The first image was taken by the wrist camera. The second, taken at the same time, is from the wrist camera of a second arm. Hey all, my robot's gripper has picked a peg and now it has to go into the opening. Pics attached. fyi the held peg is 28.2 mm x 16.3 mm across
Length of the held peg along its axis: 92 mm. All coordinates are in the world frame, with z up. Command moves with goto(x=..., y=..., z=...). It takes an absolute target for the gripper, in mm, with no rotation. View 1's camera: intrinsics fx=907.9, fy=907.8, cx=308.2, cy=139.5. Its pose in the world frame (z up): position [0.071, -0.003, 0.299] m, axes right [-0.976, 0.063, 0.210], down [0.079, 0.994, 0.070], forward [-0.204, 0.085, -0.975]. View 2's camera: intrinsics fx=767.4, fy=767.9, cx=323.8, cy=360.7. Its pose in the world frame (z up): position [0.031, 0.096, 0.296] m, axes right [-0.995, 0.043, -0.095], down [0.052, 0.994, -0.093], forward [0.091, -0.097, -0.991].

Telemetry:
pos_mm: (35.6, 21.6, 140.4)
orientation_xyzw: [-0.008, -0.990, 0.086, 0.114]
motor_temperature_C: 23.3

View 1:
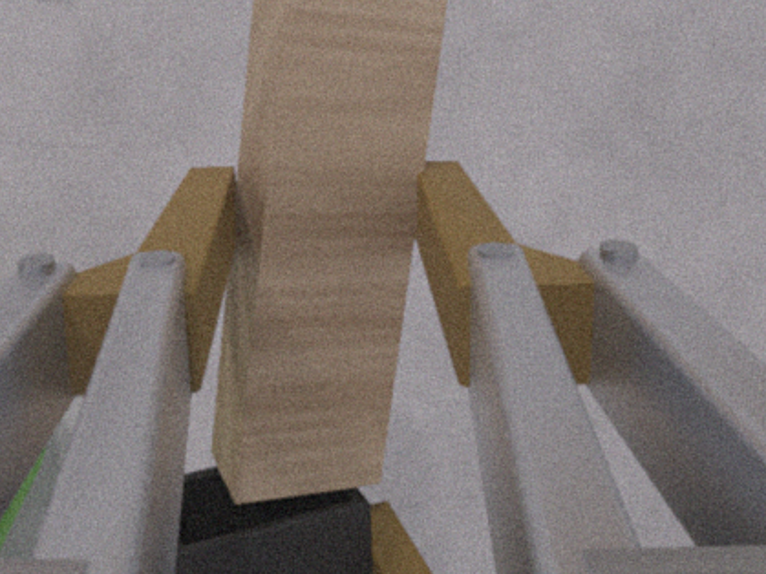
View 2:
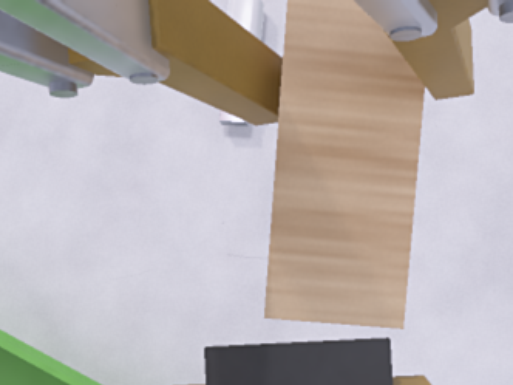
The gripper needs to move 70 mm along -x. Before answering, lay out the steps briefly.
Now at (35.6, 21.6, 140.4)
Move by (-70.0, 0.0, 0.0)
x: 35.6 - 70.0 = -34.4
y: 21.6 + 0.0 = 21.6
z: 140.4 + 0.0 = 140.4
So: goto(x=-34.4, y=21.6, z=140.4)
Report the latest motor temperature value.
23.3 C
